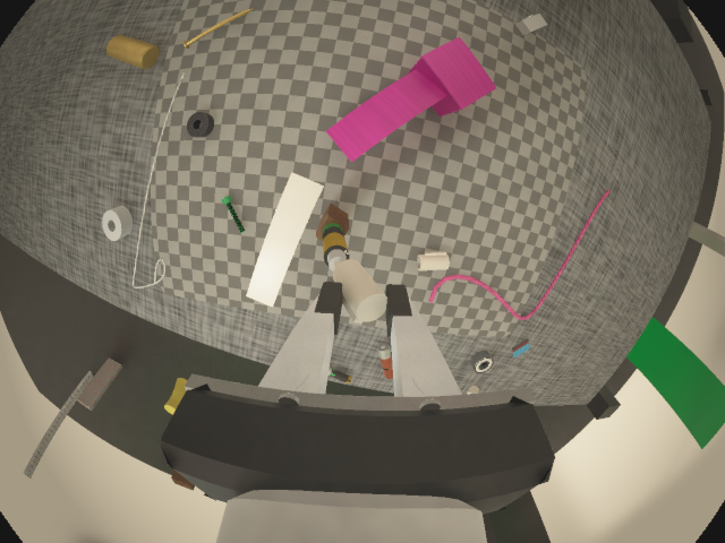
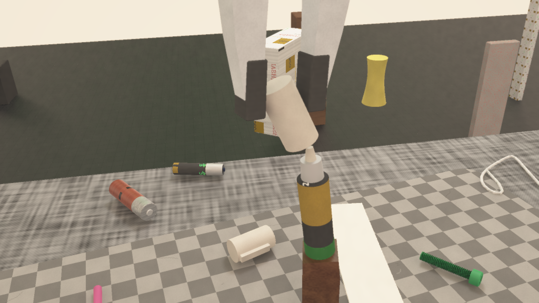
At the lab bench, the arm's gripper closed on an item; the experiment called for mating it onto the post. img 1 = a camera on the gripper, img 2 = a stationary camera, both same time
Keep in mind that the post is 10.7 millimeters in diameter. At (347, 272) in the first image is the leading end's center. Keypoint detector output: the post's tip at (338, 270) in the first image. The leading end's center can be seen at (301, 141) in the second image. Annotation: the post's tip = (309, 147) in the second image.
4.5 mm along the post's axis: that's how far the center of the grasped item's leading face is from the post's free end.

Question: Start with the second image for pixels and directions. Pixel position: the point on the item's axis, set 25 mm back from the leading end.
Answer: (277, 93)
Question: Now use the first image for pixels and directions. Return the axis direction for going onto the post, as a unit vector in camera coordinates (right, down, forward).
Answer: [-0.14, -0.49, 0.86]
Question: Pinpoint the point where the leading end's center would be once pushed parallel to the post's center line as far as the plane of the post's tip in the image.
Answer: (346, 268)
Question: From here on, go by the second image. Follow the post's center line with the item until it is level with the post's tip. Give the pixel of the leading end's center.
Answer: (302, 150)
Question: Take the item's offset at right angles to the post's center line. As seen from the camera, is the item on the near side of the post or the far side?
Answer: near
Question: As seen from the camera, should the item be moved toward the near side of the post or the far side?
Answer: far
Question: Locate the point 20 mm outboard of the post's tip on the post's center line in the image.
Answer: (305, 105)
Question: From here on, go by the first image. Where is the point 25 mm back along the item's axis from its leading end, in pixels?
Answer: (368, 303)
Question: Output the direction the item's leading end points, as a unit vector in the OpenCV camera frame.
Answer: [-0.41, -0.56, 0.72]
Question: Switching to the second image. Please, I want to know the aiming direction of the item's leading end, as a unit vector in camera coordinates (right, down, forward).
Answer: [0.43, 0.79, 0.44]
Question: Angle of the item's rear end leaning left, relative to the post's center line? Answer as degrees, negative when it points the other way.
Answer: 18
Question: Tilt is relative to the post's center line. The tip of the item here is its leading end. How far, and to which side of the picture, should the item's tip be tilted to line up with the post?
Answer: 18° to the left
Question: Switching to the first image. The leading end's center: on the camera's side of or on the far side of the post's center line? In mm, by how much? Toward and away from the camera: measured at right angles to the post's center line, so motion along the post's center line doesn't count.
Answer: 0 mm
